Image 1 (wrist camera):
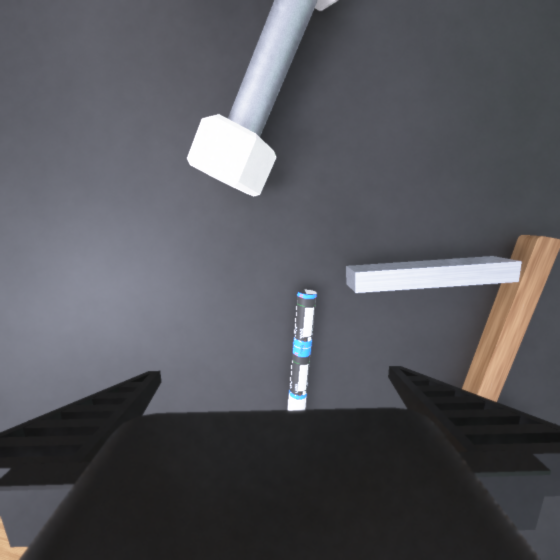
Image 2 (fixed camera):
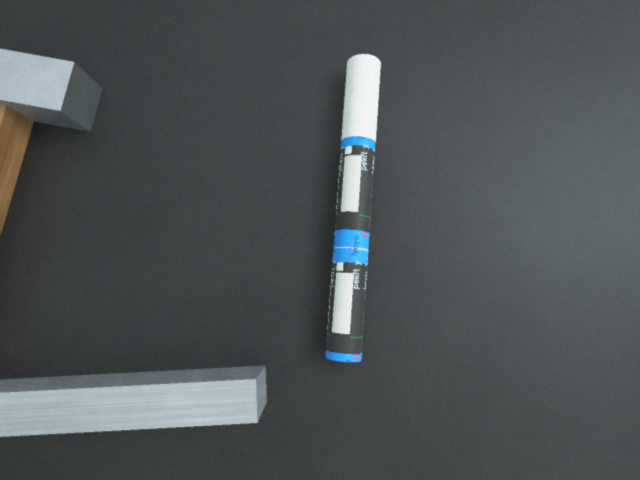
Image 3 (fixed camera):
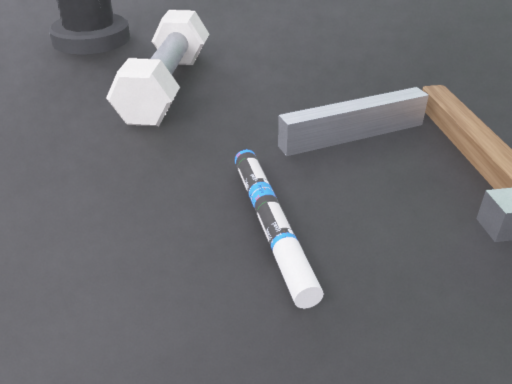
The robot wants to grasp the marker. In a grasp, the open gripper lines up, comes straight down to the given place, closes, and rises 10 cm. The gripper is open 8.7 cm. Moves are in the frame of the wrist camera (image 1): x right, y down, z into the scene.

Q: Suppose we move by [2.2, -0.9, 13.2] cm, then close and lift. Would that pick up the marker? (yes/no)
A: yes

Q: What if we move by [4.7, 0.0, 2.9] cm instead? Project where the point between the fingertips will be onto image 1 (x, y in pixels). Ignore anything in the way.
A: [371, 353]

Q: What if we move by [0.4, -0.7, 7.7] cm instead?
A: [283, 323]

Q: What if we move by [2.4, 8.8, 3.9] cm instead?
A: [322, 514]

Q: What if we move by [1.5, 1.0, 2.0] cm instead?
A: [309, 380]
